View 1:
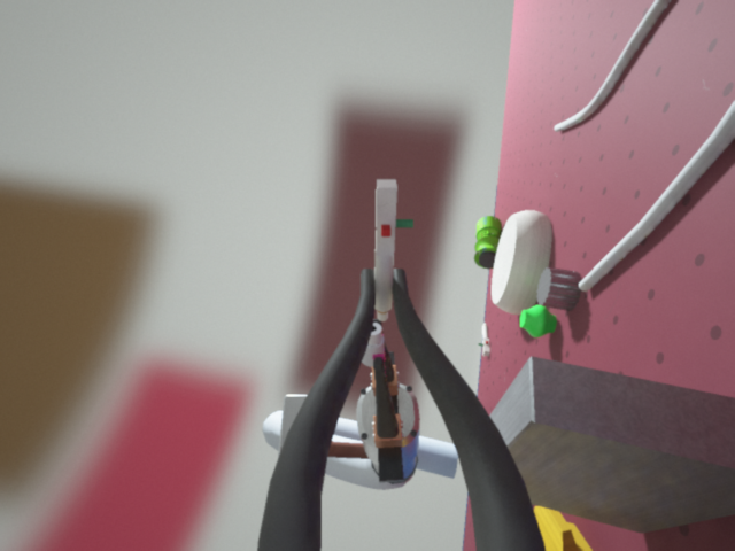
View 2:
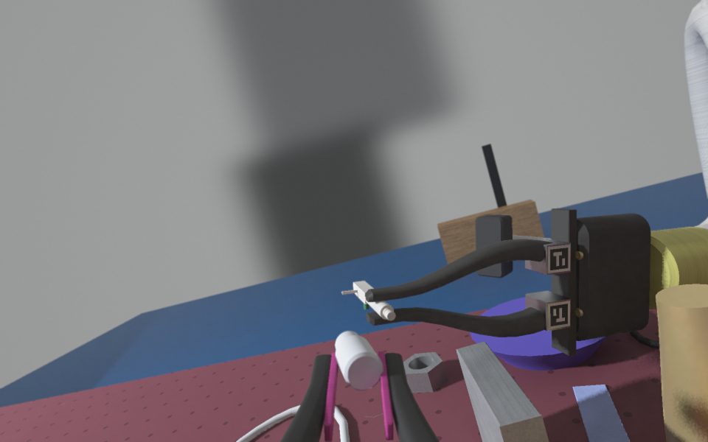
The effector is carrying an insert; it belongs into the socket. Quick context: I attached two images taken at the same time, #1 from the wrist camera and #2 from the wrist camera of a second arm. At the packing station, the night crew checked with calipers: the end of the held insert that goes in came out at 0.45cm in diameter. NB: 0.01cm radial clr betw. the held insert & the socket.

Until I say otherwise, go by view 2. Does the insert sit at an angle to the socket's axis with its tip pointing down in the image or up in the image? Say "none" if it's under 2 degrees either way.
none
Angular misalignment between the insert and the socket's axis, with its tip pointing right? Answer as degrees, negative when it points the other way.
+1
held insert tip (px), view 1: (382, 317)
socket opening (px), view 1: (372, 328)
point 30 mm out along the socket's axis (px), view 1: (372, 284)
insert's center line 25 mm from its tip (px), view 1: (384, 268)
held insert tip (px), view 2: (391, 316)
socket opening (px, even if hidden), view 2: (348, 343)
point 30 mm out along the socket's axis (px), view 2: (333, 318)
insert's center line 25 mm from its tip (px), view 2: (375, 301)
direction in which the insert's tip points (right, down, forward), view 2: [0.25, 0.08, -0.96]
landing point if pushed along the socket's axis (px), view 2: (418, 343)
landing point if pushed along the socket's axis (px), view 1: (381, 370)
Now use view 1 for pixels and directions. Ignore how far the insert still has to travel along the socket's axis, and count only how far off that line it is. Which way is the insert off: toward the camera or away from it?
Toward the camera, 28.7 mm.
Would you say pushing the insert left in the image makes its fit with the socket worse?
No
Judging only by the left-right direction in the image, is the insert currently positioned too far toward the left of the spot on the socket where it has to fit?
No
